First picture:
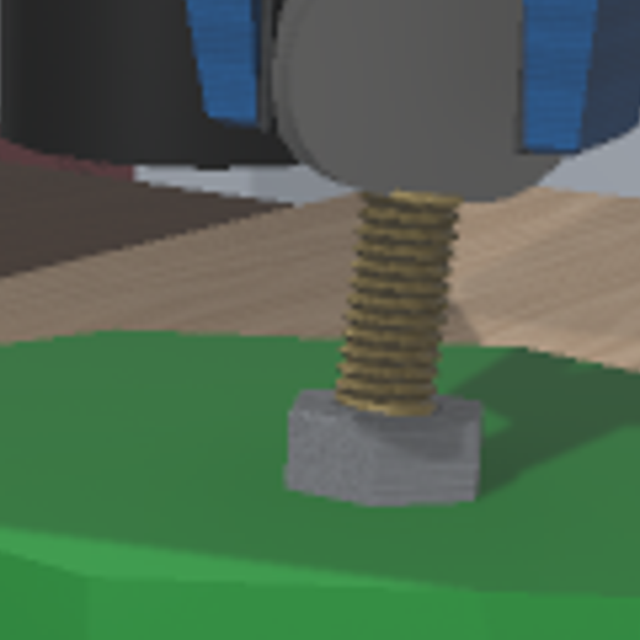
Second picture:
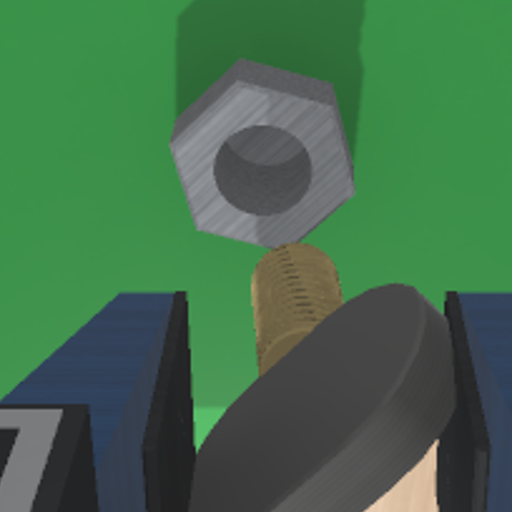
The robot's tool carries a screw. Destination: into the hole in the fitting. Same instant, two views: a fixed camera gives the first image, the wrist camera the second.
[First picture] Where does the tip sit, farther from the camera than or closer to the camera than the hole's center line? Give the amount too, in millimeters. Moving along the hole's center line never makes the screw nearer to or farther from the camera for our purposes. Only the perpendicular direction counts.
closer, 10 mm
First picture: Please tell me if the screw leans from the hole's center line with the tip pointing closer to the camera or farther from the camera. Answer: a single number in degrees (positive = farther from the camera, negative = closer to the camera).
-1.3
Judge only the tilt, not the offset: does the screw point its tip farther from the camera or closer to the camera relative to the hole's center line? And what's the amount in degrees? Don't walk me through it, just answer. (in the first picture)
closer, 1.3°
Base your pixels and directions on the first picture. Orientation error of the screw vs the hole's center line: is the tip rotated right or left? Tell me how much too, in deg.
left, 4.8°
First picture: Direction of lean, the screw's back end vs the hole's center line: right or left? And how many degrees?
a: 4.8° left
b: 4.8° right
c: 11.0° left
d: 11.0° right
b
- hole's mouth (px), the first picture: (387, 405)
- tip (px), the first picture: (383, 405)
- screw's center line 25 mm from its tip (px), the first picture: (429, 70)
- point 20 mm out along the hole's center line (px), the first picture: (401, 147)
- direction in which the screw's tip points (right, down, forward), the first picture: [-0.14, 0.94, 0.30]
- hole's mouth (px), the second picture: (262, 171)
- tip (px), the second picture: (294, 280)
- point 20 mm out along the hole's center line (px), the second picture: (254, 279)
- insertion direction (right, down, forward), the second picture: [-0.01, -0.44, 0.90]
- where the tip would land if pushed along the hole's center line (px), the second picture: (294, 270)
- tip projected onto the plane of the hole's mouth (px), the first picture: (382, 431)
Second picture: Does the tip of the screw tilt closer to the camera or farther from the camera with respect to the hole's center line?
farther
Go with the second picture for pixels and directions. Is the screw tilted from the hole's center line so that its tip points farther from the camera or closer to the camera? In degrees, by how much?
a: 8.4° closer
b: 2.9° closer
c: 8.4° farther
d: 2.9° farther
d
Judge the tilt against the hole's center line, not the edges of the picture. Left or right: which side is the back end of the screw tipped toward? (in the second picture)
Right
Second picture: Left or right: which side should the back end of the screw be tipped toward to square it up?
Left
